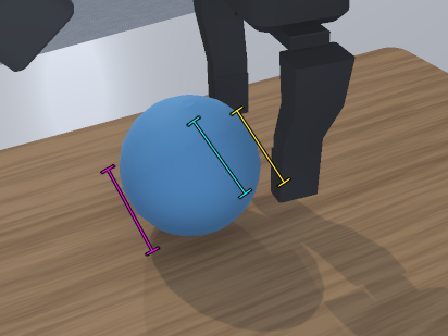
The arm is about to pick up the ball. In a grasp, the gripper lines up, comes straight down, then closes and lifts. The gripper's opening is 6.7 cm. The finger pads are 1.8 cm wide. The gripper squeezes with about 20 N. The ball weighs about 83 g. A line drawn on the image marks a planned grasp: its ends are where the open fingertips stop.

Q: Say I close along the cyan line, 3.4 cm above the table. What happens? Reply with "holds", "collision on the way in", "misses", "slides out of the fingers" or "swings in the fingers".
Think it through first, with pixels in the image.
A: Open fingertips: [193, 121] and [245, 193]
Way in: clear.
The fingers overlap it by 3.0 cm from their tips.
Width at the pads: 6.2 cm
Once gripped, the pads press on it about 15° from head-on.
Weight: about 83 g
Center of mass: [190, 165], 1.4 cm horizontally from the middle of where it's gripped
The pads can hold that.
Answer: holds
